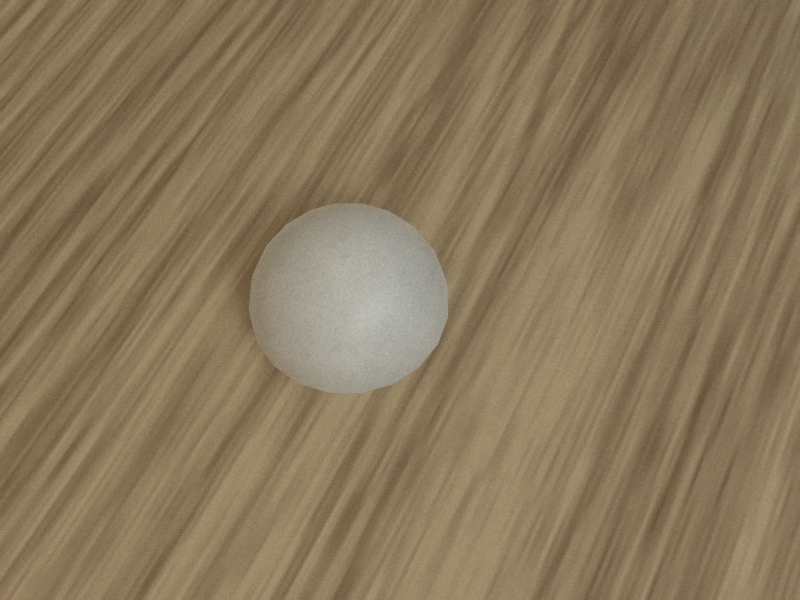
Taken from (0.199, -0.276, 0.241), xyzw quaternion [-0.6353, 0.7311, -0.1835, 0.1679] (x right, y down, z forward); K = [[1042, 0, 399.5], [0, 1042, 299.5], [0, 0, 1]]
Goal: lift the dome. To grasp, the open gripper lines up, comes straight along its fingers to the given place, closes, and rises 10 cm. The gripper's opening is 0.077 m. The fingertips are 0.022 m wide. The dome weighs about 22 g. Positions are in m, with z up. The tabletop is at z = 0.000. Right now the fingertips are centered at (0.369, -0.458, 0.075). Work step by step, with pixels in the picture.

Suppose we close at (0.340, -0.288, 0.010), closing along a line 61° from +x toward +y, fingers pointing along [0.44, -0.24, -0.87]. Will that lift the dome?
Open fingertips: (248, 207) and (524, 297)
Their height above the table: 0.010 m
Way in: clear.
The fingers overlap it by 0.023 m from their tips.
Width at the pads: 0.050 m
Once gripped, the pads press on it about 15° from head-on.
Weight: about 22 g
Center of mass: (347, 284)
The pads can hold that.
Answer: Yes
